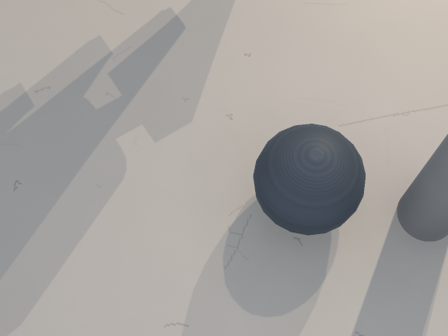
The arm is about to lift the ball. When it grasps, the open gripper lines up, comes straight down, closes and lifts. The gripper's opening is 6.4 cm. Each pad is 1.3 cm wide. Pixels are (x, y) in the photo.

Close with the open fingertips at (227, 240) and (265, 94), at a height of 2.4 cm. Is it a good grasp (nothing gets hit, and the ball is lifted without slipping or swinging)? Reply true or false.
false
